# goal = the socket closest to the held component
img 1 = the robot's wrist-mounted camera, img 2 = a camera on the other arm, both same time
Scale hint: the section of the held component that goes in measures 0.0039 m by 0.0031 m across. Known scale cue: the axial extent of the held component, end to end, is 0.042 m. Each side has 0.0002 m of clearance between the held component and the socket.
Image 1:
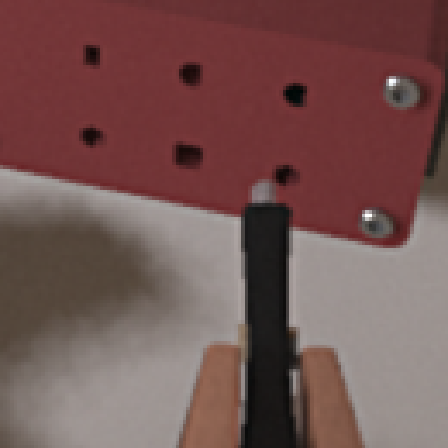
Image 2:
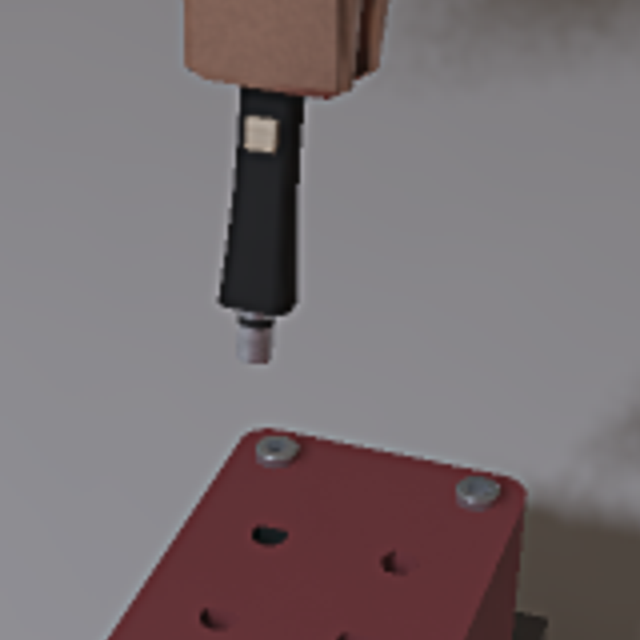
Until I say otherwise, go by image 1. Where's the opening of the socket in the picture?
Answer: x=296, y=95
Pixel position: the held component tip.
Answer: x=266, y=191
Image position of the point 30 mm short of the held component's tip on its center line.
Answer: x=267, y=389
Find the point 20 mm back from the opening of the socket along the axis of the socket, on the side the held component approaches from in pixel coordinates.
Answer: x=270, y=182
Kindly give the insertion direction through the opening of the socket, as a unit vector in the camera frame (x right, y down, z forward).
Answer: [0.22, -0.53, 0.82]
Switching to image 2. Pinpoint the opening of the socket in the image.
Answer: x=269, y=534
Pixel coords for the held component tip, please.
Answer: x=253, y=357
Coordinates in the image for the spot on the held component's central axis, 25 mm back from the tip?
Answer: x=271, y=120
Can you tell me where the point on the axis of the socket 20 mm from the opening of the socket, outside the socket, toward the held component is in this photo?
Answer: x=266, y=387
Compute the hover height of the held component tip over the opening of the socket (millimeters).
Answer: 23.4 mm
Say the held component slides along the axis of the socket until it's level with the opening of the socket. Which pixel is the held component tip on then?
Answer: x=258, y=532
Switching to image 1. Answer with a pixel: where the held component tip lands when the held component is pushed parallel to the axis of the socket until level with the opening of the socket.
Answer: x=297, y=87
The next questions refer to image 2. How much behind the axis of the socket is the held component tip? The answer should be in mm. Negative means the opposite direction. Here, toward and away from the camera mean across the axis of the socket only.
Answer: 0.5
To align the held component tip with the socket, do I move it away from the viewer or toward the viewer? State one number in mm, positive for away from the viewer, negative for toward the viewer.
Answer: -0.5
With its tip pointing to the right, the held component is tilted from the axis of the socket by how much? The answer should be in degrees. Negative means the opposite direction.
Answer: -5
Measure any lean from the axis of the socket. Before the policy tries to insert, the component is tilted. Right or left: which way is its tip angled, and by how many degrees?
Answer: Left, 5 degrees
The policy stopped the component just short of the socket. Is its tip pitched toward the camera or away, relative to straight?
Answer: Its tip is pitched toward the camera.
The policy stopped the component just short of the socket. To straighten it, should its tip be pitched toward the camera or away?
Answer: Its tip should be pitched away from the camera.
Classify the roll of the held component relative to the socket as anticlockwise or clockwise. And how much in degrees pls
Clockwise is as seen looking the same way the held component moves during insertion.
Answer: Hard to tell from this view: somewhere between 15° clockwise and 17° anticlockwise. I'd look again from closer, or from another side.
